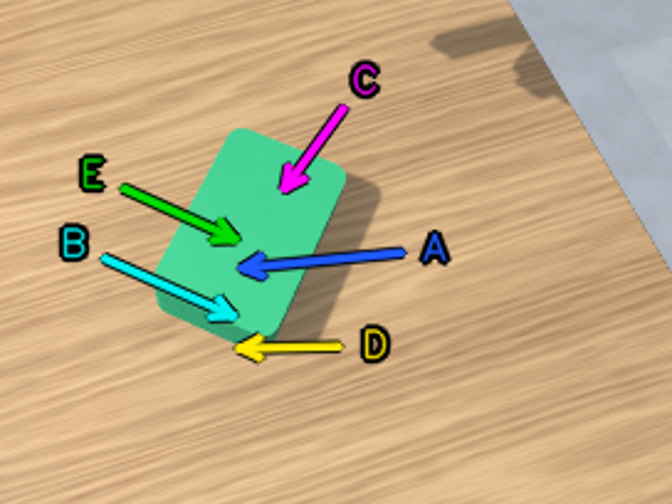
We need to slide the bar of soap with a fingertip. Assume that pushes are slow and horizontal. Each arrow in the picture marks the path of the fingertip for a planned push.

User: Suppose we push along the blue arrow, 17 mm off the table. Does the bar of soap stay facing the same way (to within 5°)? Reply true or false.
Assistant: false

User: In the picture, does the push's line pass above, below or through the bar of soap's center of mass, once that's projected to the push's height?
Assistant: Below it

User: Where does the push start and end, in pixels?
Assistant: From (401, 252) to (242, 268)
